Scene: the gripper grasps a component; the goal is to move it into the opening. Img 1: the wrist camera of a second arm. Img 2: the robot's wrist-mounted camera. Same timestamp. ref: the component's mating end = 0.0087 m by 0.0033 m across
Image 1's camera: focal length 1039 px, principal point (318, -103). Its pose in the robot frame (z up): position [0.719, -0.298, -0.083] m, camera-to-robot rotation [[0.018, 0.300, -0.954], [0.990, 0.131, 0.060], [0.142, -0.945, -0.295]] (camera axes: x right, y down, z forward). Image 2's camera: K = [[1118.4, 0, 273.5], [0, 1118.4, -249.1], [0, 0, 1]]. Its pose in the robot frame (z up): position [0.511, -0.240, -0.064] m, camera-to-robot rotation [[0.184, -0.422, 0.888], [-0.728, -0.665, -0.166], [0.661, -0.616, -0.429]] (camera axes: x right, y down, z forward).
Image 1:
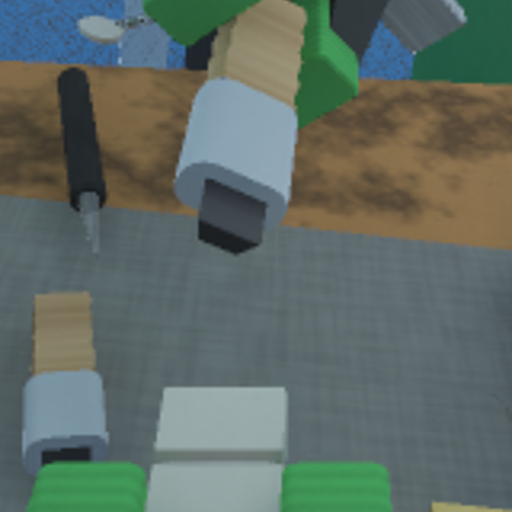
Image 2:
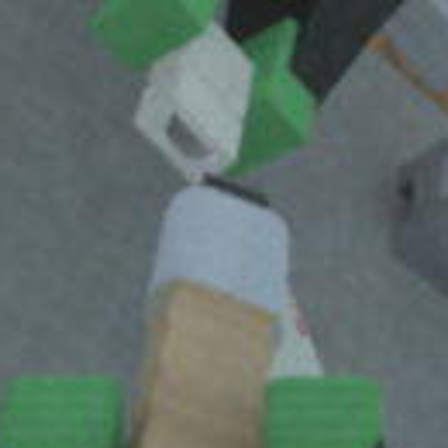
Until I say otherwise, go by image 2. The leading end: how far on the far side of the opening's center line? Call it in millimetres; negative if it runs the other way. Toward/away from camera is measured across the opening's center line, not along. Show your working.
Image 2: leading end at (231, 194), opening at (184, 141)
Image 1: leading end at (223, 240), opening at (226, 411)
Let g be the gap along the axis, d the offset away from image 2's camera, and s the offset to the right in image 2
s ≈ 7.6 mm
In image 2 it looks 4.6 mm out along the axis: 0.65 g + 0.76 d - 0.03 s = 4.6
In image 1 it looks 18.6 mm out along the axis: 0.78 g - 0.52 d + 0.35 s = 18.6
Solving: g = 15.7 mm, d = -7.1 mm
=> -7.1

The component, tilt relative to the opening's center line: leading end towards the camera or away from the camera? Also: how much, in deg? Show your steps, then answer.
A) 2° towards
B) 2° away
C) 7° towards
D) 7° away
Leading end at (231, 194)
30 mm back along its center line: (205, 380)
If it were straight, that would be at (191, 408)
The difference has a component of 27.9 px towards the camera
At about 7.35 px/mm, that's 27.9 / 7.35 = 3.8 mm
Its rear end leans asin(3.8 / 30) = 7° that way, so its leading end points away from the camera
=> D

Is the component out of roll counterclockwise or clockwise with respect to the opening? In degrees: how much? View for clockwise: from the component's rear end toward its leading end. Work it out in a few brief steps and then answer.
Across its leading end, its midline runs from (200, 182) to (262, 206)
Matched to the opening, that would run from (210, 170) to (252, 218)
So it's rolled about 29° counterclockwise
=> 29° counterclockwise

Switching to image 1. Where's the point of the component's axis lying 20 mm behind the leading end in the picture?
(243, 124)

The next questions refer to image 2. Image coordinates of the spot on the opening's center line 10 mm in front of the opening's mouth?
(171, 192)

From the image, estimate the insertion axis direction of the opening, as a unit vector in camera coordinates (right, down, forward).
[0.10, -0.34, 0.93]

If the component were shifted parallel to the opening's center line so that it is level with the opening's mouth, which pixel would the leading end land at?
(246, 113)

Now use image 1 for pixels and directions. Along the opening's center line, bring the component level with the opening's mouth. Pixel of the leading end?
(211, 344)

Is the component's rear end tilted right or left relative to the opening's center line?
Right

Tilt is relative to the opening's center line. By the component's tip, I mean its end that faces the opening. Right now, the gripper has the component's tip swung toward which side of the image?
Left
